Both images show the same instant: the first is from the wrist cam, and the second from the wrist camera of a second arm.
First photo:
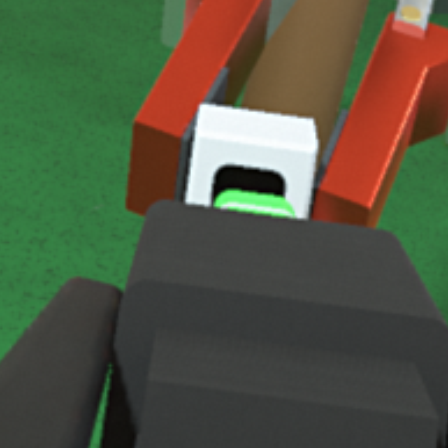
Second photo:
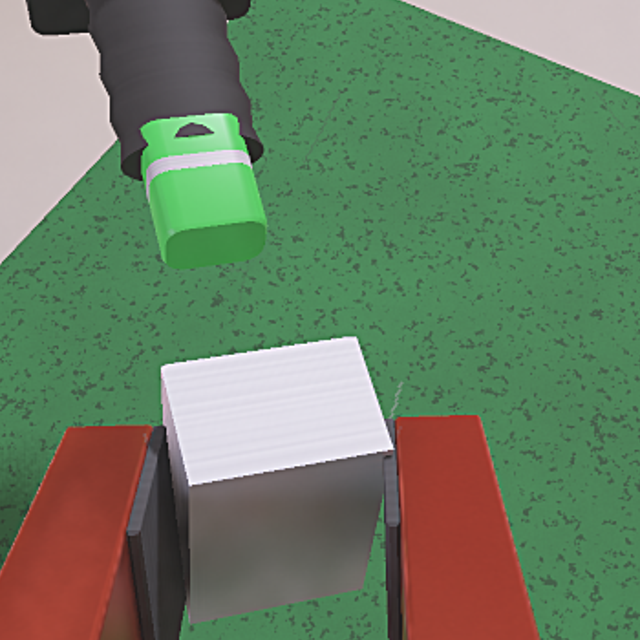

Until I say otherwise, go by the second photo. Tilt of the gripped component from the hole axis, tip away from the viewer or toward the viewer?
Away
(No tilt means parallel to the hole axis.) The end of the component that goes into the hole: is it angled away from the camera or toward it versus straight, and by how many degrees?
Away from the camera, 8°
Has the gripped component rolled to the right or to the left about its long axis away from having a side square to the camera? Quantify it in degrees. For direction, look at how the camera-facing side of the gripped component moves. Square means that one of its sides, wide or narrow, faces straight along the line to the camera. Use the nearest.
Right, 10 degrees
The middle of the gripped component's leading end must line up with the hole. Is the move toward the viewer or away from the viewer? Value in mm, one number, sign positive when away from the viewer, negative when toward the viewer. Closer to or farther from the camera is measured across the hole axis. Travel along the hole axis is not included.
3
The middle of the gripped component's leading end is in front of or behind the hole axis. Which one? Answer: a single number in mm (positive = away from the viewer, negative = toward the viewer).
-3
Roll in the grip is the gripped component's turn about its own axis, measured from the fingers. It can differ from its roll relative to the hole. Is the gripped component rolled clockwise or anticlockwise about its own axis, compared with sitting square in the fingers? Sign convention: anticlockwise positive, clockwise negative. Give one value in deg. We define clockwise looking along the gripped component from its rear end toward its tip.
6
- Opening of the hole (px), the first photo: [248, 193]
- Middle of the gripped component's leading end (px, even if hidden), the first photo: [252, 223]
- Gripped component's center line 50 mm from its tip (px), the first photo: [263, 339]
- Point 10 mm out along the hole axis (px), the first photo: [247, 215]
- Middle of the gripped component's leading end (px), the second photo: [215, 245]
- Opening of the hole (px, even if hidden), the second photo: [257, 396]
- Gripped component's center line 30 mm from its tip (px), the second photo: [166, 53]
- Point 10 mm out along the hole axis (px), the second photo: [238, 328]
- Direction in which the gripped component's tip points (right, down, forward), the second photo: [0.27, 0.89, -0.38]
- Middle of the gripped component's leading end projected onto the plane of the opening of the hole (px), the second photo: [254, 381]
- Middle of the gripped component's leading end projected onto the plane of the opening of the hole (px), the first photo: [253, 176]
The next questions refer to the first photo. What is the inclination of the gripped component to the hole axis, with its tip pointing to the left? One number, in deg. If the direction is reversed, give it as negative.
1
